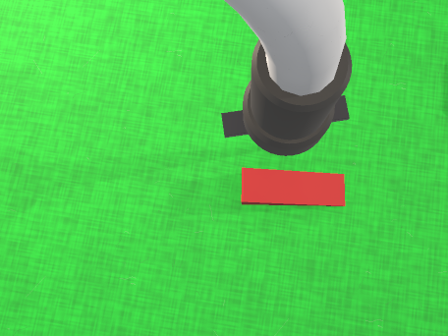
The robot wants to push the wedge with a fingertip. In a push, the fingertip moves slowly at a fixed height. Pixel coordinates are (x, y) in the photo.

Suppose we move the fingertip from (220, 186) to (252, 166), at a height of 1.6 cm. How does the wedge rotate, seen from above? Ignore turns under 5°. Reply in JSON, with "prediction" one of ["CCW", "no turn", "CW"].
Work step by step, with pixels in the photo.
In the photo, it goes mostly right.
The center of mass is at (279, 187).
The push's line passes above the center of mass.
Pushing right, above the center of mass, turns it clockwise.
Answer: {"prediction": "CW"}
